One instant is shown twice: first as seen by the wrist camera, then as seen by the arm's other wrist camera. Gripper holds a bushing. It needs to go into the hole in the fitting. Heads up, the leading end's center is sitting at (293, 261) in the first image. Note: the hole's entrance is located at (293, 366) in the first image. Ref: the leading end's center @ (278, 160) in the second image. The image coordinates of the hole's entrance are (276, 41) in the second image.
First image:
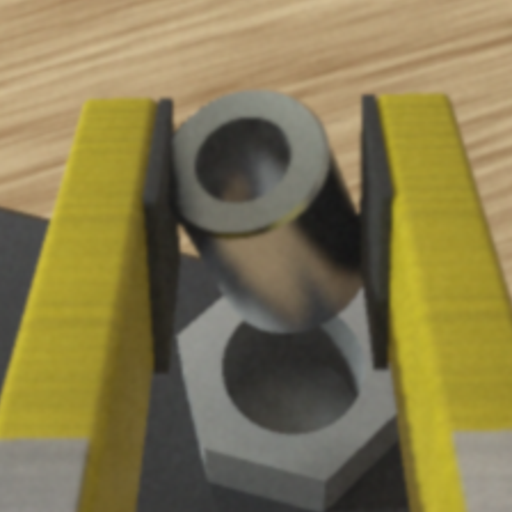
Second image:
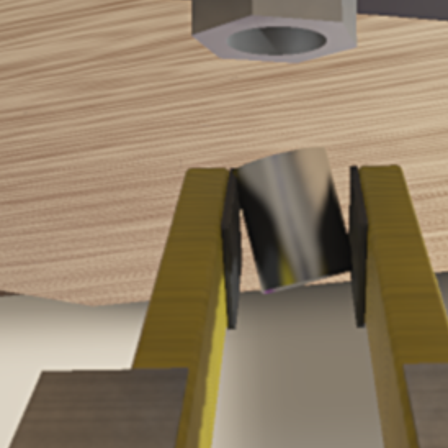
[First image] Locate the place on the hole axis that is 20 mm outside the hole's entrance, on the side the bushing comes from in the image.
(294, 304)

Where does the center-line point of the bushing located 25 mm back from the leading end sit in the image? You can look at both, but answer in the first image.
(244, 162)

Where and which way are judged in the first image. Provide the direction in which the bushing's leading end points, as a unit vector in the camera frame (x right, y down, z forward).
[0.24, 0.51, 0.83]

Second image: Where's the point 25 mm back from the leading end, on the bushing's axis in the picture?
(309, 279)

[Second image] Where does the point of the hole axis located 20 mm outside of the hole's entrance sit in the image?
(278, 139)

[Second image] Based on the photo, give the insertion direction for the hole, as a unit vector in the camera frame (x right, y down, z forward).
[-0.02, -1.00, 0.08]

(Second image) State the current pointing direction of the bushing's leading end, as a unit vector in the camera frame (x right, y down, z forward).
[-0.25, -0.97, 0.07]

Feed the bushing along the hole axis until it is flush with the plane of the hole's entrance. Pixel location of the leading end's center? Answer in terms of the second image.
(277, 47)

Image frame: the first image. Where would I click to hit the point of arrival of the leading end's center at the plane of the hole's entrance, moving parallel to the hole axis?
(292, 338)

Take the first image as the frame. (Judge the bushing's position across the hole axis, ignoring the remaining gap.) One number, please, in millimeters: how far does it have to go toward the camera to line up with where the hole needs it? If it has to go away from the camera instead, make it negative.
+4.3 mm

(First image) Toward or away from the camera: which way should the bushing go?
Toward the camera

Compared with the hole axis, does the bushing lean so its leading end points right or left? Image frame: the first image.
right

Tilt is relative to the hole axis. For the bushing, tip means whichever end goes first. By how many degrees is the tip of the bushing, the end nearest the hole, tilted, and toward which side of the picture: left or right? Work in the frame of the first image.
13.5° to the right

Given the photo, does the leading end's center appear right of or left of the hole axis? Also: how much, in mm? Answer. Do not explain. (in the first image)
left, 0.1 mm

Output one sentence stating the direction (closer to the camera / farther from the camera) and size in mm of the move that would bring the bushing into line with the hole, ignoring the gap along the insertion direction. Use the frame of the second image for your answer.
Move it 4.3 mm closer to the camera.

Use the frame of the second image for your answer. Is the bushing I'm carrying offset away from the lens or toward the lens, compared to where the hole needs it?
It's offset away from the lens.
